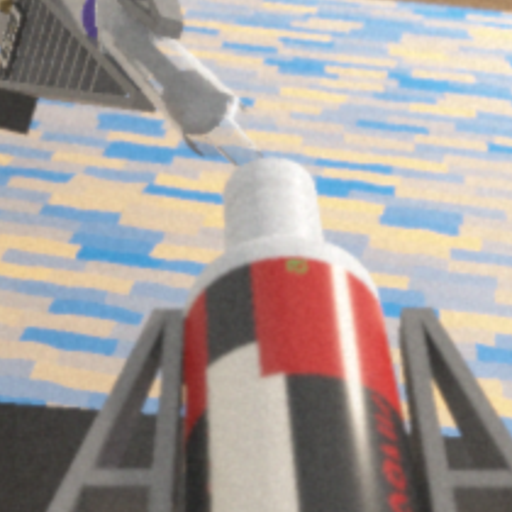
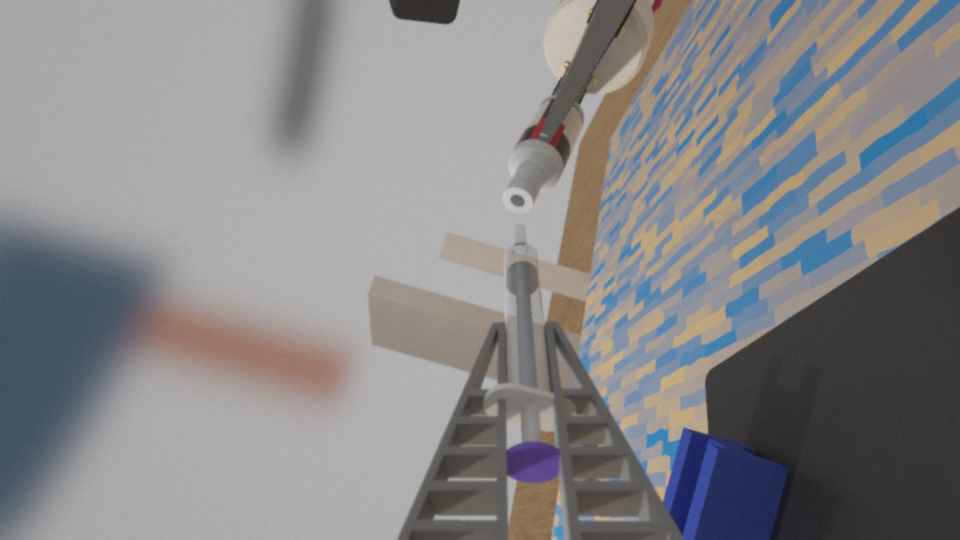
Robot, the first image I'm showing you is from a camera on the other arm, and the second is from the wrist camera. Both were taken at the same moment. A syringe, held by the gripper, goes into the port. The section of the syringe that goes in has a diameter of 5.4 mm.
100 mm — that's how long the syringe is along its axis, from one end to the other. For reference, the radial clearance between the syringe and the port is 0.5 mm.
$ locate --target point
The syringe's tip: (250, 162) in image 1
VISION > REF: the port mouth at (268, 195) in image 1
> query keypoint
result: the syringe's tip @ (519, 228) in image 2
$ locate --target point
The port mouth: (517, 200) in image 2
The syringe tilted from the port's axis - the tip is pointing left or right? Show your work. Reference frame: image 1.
Tip at (250, 162)
50 mm back along its center line: (168, 74)
If it were straight, that would be at (236, 6)
The difference has a component of 75.9 px left
At about 5.3 px/mm, that's 75.9 / 5.3 = 14.3 mm
Its tail end leans asin(14.3 / 50) = 17° that way, so its tip points right
Answer: right

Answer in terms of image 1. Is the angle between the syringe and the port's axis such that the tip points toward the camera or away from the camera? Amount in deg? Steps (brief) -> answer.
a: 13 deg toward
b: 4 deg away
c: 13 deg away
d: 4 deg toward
Tip at (250, 162)
50 mm back along its center line: (168, 74)
If it were straight, that would be at (236, 6)
The difference has a component of 51.5 px away from the camera
At about 4.64 px/mm, that's 51.5 / 4.64 = 11.1 mm
Its tail end leans asin(11.1 / 50) = 13° that way, so its tip points toward the camera
Answer: a

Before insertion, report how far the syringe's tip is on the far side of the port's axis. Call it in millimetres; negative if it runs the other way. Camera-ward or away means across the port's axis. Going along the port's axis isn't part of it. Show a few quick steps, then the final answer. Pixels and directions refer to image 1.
Image 1: tip at (250, 162), port at (268, 195)
Image 2: tip at (519, 228), port at (517, 200)
Let g be the gap along the axis, d the offset away from image 1's camera, and s the offset to the right in image 1
s ≈ -2.1 mm
In image 1 it looks 5.3 mm out along the axis: 0.61 g - 0.79 d - 0.01 s = 5.3
In image 2 it looks 5.4 mm across the axis (right is positive): 1.0 d - 0.08 s = 5.4
Solving: g = 15.4 mm, d = 5.2 mm
Answer: 5.2

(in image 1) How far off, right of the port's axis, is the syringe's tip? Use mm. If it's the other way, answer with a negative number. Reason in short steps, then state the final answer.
Tip at (250, 162), port at (268, 195)
Gap along the axis ≈ 15.7 mm
Pushed straight in, it lands at (256, 226)
Its miss has a component of 15.0 px left
Scale that way ≈ 7.05 px/mm
Offset = 15.0 / 7.05 = 2.1 mm
Answer: -2.1
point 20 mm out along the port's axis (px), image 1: (260, 116)
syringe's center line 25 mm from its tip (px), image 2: (521, 266)
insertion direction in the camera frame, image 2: [0.35, -0.68, 0.64]
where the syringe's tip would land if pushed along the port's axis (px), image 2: (530, 204)

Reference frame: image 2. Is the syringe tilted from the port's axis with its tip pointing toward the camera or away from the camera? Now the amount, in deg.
16 deg away
